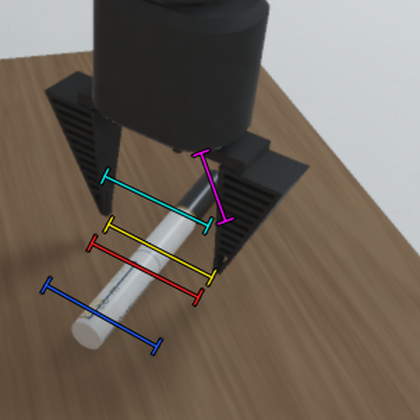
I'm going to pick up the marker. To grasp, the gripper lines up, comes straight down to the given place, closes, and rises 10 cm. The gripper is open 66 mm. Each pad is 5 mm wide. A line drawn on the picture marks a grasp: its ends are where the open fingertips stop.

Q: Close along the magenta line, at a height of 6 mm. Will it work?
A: No
